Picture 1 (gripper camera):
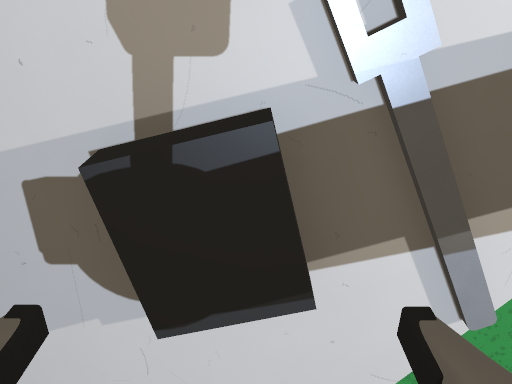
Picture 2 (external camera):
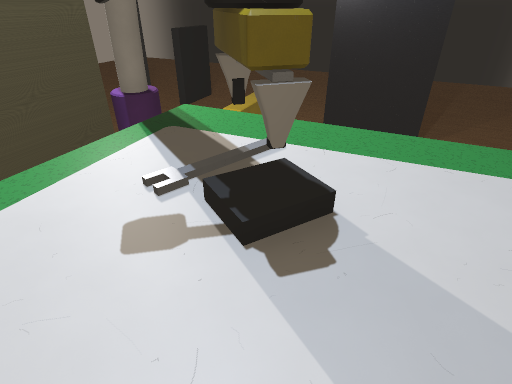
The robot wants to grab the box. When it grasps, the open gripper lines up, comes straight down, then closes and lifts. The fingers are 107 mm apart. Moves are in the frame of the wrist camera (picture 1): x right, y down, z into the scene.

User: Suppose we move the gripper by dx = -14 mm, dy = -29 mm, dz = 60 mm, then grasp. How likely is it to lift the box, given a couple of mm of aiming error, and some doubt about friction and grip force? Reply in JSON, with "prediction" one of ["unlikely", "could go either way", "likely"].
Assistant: {"prediction": "likely"}
